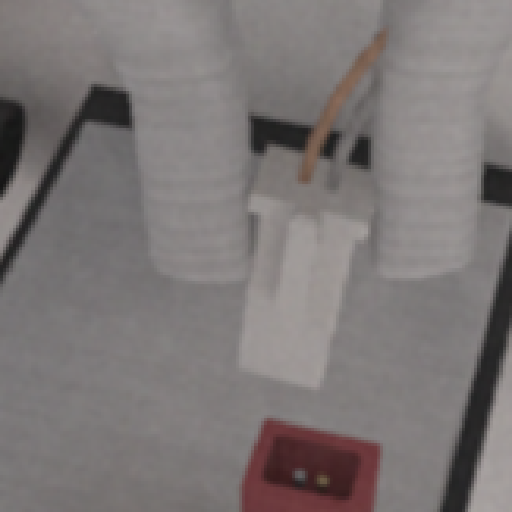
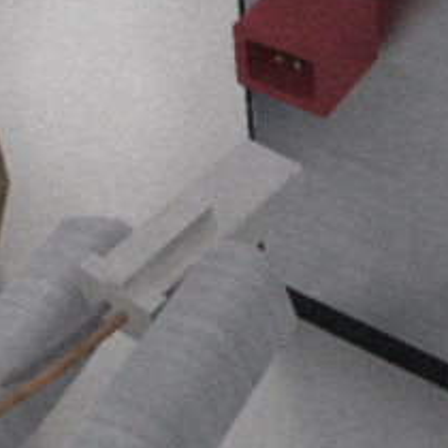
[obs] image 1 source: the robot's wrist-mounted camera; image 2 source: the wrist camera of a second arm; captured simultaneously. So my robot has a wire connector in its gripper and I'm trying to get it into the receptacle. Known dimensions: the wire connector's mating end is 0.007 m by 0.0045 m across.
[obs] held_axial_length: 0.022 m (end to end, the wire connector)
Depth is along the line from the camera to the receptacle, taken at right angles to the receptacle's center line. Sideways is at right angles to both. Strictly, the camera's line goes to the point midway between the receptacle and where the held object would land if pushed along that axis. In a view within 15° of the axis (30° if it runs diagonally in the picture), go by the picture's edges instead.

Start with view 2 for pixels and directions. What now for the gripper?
Swing the wire connector's tail end 6° to the right, pivoting on its tip. Shift the wire connector 5.8 mm to the left and 1.9 mm nearer to the camera. Then slide it straight in.

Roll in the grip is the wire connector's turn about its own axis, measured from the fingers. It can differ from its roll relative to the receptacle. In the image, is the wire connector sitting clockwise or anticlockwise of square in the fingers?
clockwise
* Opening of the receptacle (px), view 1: (311, 467)
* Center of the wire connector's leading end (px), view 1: (283, 359)
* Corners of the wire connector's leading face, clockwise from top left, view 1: (248, 327), (331, 349), (318, 392), (234, 369)
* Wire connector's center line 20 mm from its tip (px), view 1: (314, 199)
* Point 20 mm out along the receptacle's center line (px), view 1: (323, 310)
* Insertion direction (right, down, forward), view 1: [-0.06, 0.56, 0.83]
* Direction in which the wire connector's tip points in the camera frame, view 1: [-0.15, 0.50, 0.85]
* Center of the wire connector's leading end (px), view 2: (275, 167)
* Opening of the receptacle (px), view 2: (279, 70)
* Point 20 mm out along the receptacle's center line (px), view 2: (157, 201)
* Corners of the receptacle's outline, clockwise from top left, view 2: (244, 37), (313, 62), (315, 104), (247, 78)
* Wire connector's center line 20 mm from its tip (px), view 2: (130, 297)
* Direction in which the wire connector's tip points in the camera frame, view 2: [0.67, -0.45, 0.58]
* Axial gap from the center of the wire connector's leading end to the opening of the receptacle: 7.4 mm
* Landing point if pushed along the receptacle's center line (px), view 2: (316, 120)
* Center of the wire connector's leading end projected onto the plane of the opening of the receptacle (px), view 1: (280, 414)
